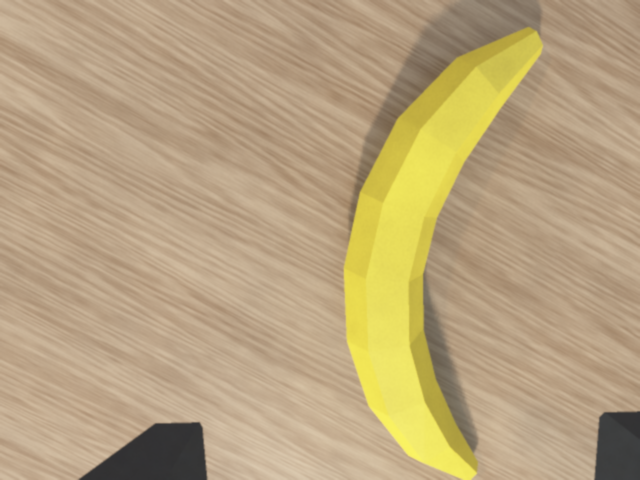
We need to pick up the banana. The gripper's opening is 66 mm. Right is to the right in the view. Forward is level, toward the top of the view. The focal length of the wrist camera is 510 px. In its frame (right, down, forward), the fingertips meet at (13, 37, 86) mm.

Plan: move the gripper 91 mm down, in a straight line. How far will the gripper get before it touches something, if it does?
All the way

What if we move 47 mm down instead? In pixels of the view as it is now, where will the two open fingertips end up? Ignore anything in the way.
(248, 348) and (502, 341)

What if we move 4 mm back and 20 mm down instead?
(229, 417) and (544, 409)
